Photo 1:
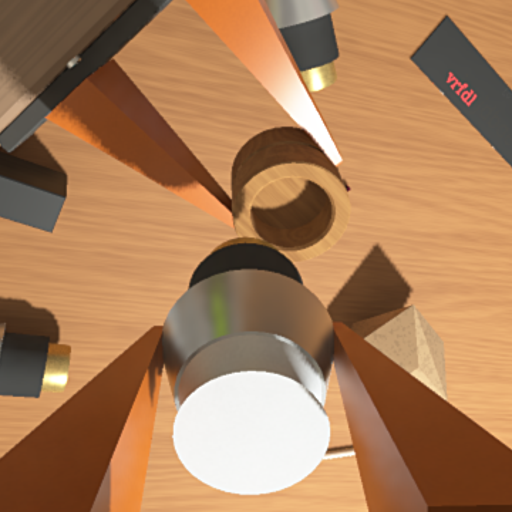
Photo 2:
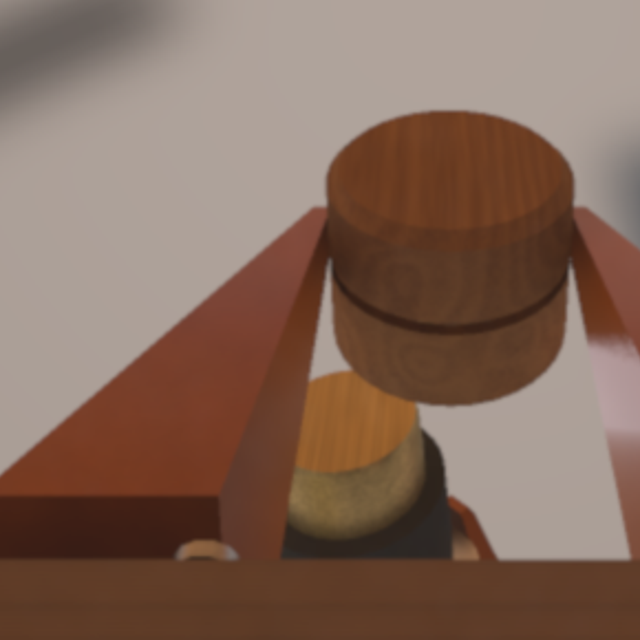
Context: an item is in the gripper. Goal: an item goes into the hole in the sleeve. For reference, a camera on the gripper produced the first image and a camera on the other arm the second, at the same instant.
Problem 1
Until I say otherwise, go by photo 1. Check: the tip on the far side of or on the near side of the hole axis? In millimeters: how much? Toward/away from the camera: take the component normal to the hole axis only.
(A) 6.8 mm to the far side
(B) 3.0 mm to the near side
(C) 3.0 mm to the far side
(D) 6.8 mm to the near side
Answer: A
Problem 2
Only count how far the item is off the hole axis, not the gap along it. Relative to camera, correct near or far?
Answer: Near
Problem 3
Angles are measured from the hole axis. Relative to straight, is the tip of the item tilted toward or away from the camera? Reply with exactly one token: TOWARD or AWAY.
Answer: AWAY
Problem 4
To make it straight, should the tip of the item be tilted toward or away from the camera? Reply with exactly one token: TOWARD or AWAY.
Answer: TOWARD
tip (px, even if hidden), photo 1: (245, 273)
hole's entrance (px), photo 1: (291, 215)
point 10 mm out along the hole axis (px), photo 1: (295, 233)
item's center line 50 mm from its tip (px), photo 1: (250, 399)
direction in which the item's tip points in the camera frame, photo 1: [-0.01, -0.36, 0.93]
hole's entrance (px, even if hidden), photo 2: (449, 318)
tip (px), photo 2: (343, 416)
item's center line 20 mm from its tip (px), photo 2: (356, 523)
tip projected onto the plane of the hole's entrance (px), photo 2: (338, 331)
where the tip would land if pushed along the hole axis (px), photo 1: (243, 240)
